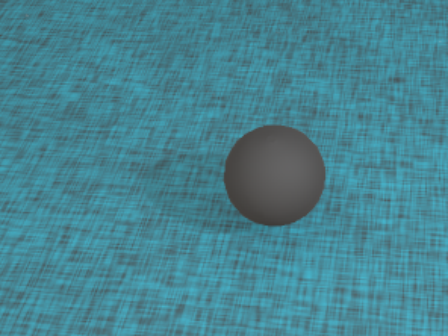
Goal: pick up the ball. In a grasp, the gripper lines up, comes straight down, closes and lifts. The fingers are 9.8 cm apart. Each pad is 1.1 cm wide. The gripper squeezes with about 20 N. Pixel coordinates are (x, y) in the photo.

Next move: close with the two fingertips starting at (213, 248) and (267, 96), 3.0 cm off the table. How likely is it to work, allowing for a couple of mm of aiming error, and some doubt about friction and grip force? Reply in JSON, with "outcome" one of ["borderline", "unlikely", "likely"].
{"outcome": "borderline"}
